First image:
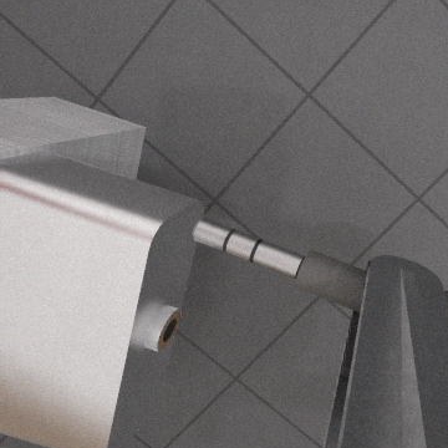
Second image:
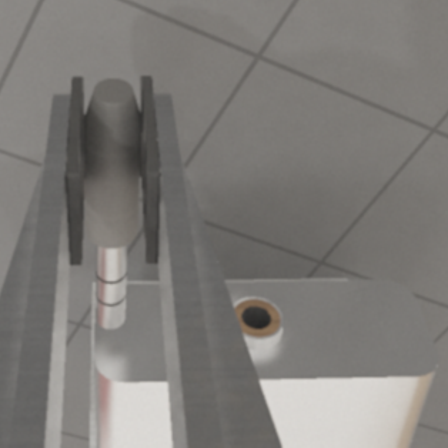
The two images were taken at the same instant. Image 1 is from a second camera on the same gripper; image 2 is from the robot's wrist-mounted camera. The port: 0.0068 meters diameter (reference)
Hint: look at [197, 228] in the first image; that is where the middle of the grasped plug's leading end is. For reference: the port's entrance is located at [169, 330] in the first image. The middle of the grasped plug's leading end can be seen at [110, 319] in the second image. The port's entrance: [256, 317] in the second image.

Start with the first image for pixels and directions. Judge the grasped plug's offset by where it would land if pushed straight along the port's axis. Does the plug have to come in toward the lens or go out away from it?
out
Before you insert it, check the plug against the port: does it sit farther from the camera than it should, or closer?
Closer
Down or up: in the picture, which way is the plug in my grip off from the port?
up
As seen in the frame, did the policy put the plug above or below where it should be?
Above
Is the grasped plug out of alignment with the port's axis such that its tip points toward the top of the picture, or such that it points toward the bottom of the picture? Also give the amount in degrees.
up, 3°
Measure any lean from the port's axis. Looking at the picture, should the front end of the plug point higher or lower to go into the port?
lower
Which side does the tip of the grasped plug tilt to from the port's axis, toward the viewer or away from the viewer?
away
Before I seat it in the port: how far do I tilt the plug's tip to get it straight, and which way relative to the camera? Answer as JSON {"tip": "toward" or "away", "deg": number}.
{"tip": "toward", "deg": 4}
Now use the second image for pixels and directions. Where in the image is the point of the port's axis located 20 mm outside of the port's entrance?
[265, 253]
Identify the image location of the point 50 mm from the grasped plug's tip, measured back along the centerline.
[112, 155]
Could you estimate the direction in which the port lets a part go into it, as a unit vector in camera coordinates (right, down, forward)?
[-0.02, 0.83, 0.56]
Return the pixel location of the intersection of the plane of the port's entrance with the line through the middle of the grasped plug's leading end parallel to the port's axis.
[110, 323]
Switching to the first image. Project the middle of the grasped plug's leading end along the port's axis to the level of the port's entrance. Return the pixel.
[192, 226]
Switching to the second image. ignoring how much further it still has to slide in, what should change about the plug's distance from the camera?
make it farther
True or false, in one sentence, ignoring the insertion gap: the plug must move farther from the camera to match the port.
True, it must move farther from the camera.
